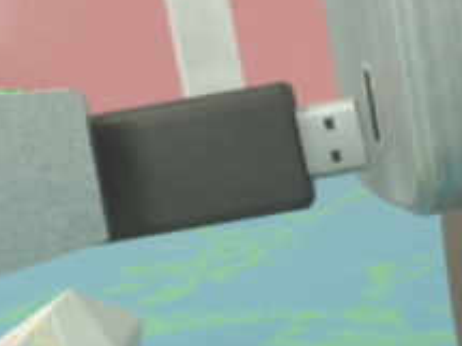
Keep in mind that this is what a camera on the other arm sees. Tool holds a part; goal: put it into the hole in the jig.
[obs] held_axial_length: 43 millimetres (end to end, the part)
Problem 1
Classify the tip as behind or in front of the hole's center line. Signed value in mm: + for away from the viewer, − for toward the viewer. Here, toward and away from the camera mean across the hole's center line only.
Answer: 0.3
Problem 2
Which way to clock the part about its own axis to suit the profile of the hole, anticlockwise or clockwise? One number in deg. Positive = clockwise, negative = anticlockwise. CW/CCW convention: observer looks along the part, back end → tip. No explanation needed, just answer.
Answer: 0
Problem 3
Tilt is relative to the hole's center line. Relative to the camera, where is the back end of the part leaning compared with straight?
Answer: Away from the camera
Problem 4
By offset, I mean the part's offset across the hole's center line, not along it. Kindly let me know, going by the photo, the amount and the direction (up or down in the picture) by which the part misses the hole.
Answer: Down, 2.8 mm
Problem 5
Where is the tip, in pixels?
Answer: (363, 133)
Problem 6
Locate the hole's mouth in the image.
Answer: (372, 106)
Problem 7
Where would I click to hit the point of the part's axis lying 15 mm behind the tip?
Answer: (231, 156)
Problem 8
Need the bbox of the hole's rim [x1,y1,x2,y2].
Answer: [364, 68, 380, 143]
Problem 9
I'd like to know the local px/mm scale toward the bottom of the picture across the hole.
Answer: 9.1
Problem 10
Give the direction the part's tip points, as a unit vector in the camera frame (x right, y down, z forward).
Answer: [0.99, -0.17, -0.01]
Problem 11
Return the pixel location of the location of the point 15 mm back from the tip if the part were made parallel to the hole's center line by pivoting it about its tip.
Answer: (229, 157)
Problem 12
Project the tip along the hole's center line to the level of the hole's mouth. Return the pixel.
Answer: (376, 131)
